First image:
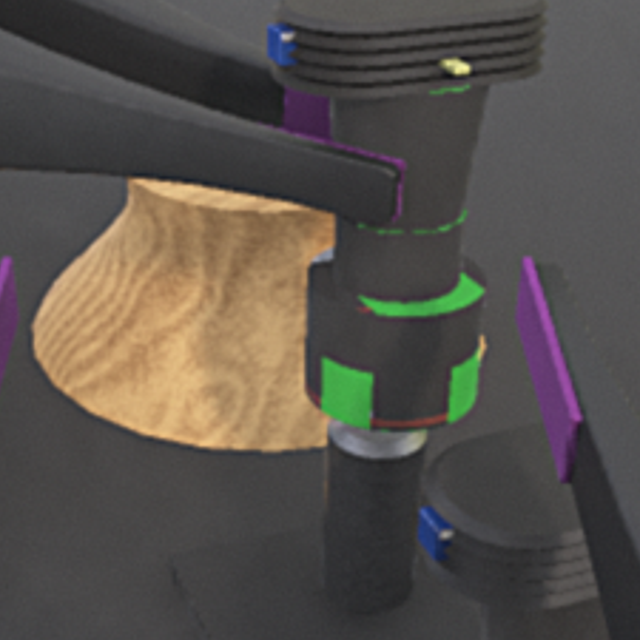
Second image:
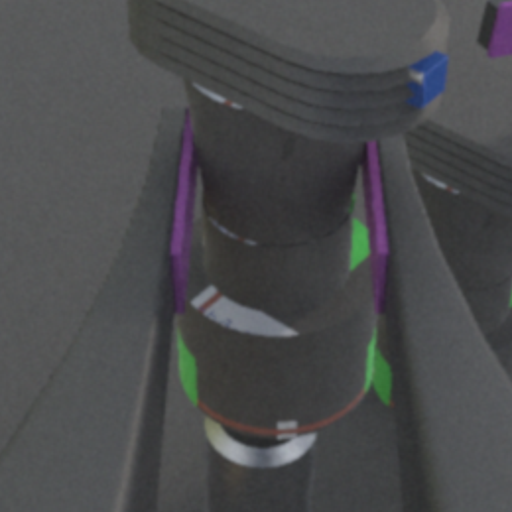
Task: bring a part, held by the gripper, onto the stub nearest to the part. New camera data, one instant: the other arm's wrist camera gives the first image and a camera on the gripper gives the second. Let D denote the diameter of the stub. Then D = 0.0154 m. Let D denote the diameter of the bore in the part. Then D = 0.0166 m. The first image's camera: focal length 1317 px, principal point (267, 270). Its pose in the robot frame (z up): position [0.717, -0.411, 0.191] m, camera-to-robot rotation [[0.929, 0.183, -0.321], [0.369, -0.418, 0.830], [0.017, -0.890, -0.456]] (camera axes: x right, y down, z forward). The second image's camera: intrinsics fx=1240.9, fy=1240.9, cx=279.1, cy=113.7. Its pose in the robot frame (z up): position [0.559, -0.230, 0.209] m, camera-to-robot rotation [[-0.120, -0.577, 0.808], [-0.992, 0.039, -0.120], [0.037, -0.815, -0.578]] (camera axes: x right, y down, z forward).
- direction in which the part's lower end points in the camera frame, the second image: [-0.01, 0.81, 0.59]
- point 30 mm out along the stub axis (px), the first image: (389, 245)
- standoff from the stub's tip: 7.5 mm
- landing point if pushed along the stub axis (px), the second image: (274, 401)
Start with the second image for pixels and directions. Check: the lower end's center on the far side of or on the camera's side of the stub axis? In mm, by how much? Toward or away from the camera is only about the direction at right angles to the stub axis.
2.2 mm to the far side
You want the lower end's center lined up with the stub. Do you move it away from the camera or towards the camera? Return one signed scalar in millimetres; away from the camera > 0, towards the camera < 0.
-2.2
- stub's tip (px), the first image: (377, 420)
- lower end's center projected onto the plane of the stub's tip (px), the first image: (386, 429)
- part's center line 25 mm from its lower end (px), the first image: (398, 234)
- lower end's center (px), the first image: (389, 387)
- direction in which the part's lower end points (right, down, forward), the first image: [-0.01, 0.90, 0.43]
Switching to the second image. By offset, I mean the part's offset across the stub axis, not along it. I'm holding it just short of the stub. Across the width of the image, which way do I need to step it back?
To the left.
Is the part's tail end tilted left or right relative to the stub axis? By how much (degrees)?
1° left
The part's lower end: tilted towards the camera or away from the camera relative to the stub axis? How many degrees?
1° away
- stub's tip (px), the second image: (261, 413)
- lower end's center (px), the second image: (276, 362)
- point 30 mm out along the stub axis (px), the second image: (269, 246)
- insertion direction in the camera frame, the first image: [-0.02, 0.89, 0.46]
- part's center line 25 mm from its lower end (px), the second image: (278, 221)
